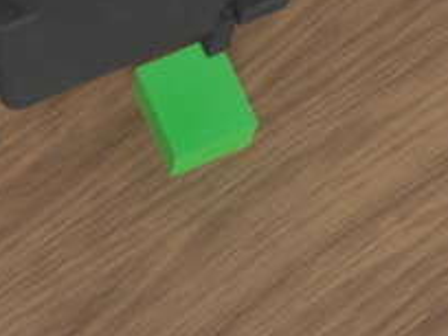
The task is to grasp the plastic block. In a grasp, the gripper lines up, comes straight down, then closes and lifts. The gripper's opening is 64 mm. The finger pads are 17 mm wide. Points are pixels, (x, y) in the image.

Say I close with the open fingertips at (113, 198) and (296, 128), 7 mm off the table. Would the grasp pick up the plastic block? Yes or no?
Yes
